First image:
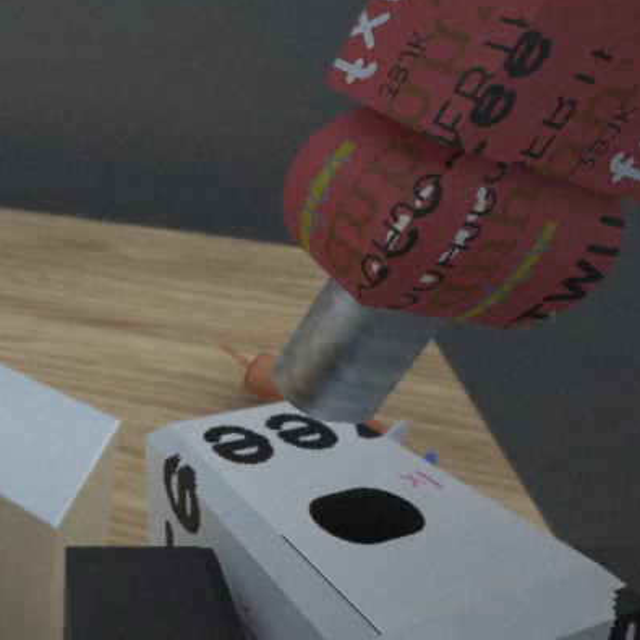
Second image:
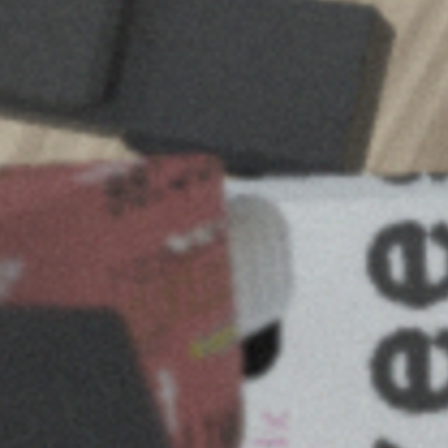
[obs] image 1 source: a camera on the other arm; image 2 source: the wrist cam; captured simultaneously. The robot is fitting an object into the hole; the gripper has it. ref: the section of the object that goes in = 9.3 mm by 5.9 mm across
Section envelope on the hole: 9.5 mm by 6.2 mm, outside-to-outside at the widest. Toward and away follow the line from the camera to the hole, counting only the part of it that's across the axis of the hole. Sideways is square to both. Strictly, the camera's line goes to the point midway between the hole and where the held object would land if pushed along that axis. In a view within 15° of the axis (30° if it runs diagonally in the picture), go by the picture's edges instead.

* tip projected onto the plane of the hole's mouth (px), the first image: (321,513)
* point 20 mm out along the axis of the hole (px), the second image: (235,296)
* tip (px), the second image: (254,258)
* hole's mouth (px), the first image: (365,514)
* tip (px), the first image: (319,394)
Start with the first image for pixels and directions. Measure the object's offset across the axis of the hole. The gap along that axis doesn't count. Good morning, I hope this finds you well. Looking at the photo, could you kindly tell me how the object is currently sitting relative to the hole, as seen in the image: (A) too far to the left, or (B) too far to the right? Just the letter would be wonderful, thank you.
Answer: A
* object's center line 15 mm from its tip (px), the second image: (159,302)
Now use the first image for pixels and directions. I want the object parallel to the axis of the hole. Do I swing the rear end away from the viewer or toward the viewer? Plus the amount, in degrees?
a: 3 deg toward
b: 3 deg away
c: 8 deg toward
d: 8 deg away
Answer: d
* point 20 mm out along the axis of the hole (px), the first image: (362,283)
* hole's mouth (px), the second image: (238,318)
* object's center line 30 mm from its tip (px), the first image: (547,66)
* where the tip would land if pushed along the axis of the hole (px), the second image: (254,271)
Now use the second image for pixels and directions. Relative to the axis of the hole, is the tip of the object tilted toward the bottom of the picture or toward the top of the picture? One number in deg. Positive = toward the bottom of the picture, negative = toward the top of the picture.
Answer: -15
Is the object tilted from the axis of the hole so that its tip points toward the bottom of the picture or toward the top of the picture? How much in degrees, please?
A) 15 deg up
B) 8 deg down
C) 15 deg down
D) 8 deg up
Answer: A
